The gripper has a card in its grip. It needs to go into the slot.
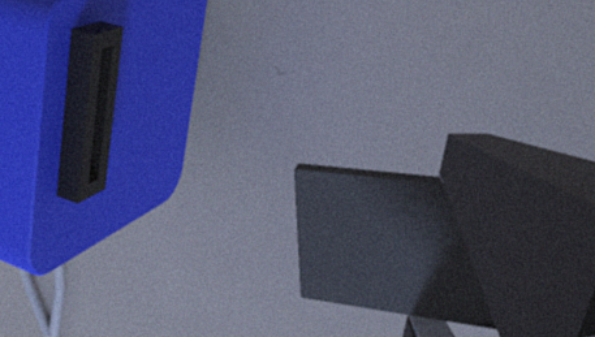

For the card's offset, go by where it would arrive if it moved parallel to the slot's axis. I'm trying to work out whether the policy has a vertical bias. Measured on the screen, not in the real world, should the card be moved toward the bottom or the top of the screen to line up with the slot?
Top
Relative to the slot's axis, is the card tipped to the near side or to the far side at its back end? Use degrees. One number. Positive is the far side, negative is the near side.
0.7
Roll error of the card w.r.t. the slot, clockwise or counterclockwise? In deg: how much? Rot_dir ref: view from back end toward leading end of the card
11.3° counterclockwise
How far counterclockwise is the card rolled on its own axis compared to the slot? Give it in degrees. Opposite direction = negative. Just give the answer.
11.3
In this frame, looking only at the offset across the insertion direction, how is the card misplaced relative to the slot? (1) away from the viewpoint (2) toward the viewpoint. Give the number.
1
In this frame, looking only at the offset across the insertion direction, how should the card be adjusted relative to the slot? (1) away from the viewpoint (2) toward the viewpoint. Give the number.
2
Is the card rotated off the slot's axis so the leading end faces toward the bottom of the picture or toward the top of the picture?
down
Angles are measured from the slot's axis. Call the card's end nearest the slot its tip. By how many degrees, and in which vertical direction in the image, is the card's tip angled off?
11.4° down
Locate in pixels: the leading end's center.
(298, 232)
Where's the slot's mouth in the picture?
(100, 116)
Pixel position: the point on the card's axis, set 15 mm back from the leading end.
(395, 245)
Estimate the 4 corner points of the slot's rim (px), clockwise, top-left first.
(102, 49), (112, 45), (98, 179), (88, 184)
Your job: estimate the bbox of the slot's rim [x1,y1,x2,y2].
[88, 45, 112, 184]
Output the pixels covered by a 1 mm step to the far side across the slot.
2.8
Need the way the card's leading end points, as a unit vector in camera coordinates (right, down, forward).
[-0.89, -0.10, 0.45]
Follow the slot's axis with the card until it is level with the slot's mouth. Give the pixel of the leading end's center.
(91, 161)
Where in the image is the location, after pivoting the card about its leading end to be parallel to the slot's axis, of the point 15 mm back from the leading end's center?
(391, 264)
